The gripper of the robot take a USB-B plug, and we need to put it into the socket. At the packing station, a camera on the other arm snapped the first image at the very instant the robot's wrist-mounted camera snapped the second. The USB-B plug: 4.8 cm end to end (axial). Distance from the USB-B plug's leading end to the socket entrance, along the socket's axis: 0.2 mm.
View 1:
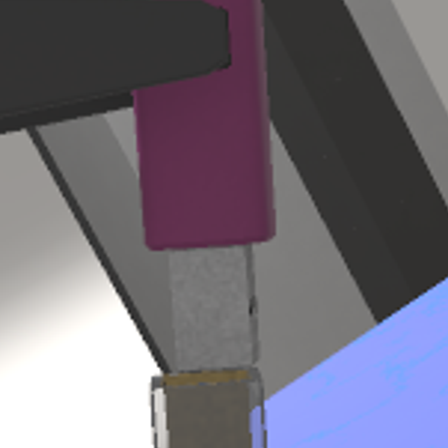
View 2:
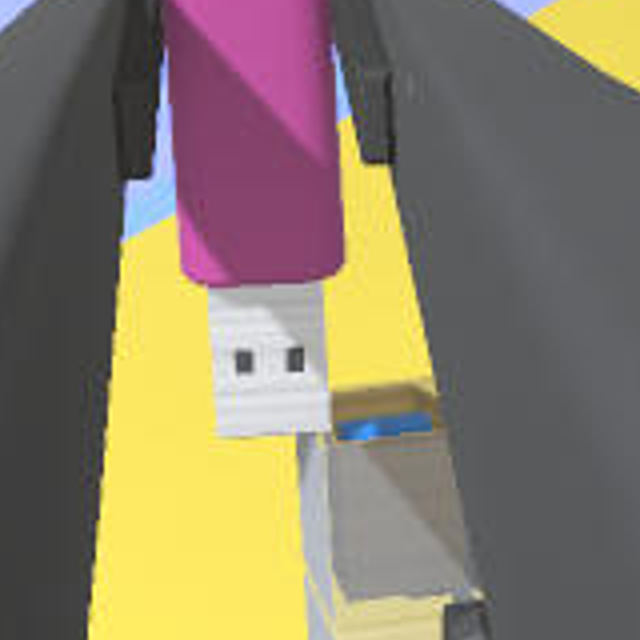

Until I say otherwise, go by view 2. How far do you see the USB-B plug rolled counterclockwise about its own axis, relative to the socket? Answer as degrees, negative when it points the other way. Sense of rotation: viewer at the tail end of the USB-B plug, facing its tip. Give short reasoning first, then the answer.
Across its tip, its midline runs from [217, 418] to [328, 412]
Matched to the socket, that would run from [218, 422] to [327, 408]
So it's rolled about 10° clockwise
Answer: -10
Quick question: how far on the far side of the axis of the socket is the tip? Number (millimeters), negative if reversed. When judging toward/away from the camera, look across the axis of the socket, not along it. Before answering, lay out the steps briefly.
View 2: tip at [273, 415], socket at [384, 412]
View 1: tip at [220, 366], socket at [205, 378]
Let g be the gap along the axis, d the offset away from view 2's camera, and s the offset to the right in view 2
s ≈ -7.9 mm
In view 2 it looks 0.1 mm out along the axis: 0.91 g + 0.41 d + 0.01 s = 0.1
In view 1 it looks 1.6 mm across the axis (right is positive): 0.98 d - 0.2 s = 1.6
Solving: g = 0.2 mm, d = 0.0 mm
Answer: 0.0
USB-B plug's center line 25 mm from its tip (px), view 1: [202, 109]
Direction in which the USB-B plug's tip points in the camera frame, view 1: [0.08, 0.98, 0.17]
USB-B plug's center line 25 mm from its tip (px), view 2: [251, 78]
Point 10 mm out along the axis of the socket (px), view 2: [377, 279]
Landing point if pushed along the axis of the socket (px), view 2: [273, 417]
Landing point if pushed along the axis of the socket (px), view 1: [220, 367]
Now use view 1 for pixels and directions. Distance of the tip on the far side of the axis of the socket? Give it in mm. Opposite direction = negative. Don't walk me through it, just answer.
+7.8
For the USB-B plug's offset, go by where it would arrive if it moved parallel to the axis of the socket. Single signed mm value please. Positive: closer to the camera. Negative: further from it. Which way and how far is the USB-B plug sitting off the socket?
-7.8
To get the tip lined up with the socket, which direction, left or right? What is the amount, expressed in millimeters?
Left, 1.6 mm
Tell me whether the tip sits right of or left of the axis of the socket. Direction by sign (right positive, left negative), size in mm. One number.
+1.6
